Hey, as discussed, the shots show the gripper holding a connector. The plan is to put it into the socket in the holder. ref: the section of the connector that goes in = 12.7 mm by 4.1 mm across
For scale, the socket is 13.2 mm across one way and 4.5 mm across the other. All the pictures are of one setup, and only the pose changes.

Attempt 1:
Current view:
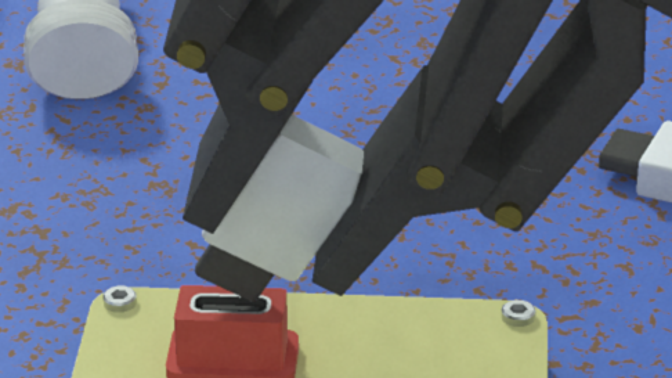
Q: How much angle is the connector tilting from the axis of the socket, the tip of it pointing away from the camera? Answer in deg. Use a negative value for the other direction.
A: 8.8
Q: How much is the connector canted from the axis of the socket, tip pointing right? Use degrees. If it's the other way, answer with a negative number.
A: -28.6

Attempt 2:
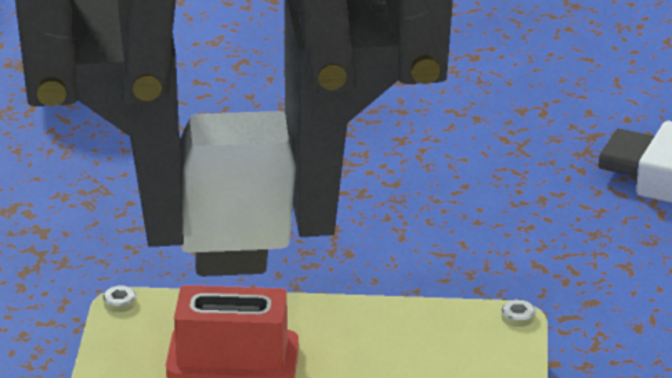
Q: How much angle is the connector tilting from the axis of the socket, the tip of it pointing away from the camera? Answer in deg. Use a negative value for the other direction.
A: 17.1
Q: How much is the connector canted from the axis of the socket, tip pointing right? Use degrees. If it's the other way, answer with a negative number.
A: -3.5

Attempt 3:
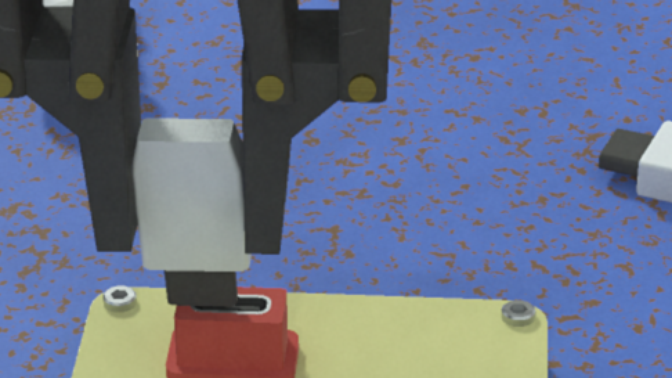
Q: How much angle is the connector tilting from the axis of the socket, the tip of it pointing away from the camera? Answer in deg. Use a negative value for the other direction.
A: 2.4
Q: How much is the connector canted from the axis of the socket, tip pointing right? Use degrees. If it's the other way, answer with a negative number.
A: 2.3

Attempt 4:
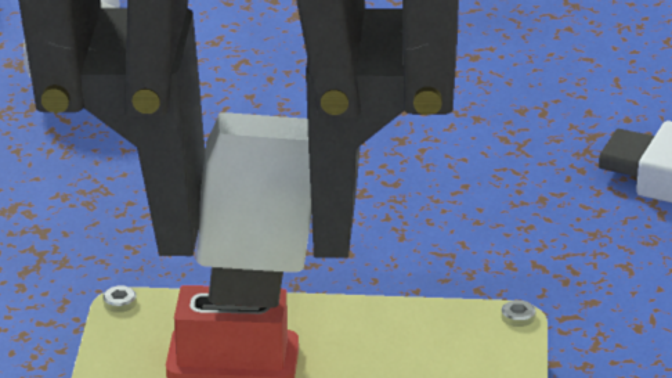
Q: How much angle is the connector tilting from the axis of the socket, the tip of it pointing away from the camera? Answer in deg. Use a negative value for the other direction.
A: 0.7
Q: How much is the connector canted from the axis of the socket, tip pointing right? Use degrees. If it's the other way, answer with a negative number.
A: -7.6

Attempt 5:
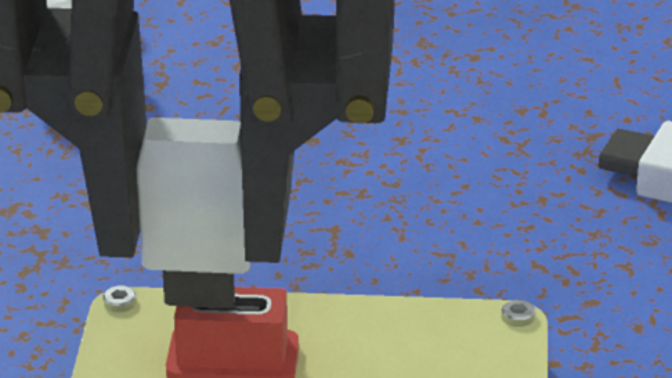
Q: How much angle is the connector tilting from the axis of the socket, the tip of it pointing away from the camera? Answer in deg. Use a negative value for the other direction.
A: 2.2
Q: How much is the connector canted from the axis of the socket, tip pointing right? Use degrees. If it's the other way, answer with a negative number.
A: -0.4

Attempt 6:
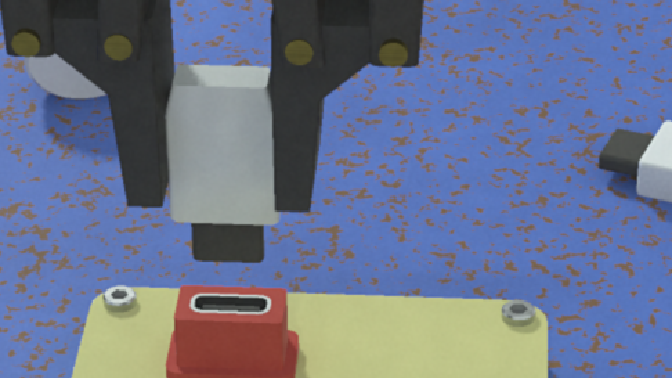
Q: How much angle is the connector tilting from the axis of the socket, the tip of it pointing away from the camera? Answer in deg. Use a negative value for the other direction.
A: 0.0
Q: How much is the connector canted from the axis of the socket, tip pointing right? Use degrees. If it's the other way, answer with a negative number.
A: 0.0

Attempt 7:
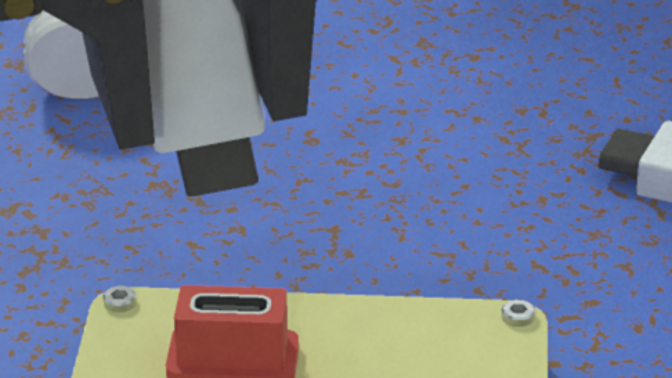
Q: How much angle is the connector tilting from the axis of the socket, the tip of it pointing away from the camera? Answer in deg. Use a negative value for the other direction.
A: -11.1
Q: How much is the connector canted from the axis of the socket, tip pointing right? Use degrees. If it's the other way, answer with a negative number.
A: 9.9

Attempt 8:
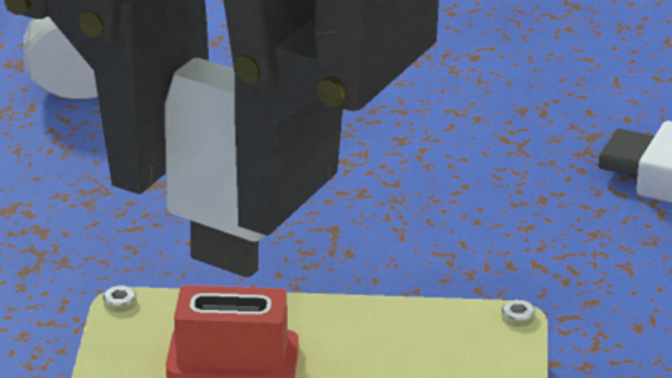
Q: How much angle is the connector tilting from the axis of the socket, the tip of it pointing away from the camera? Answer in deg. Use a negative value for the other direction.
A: -0.9
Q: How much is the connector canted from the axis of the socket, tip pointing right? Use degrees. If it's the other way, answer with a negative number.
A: -2.0
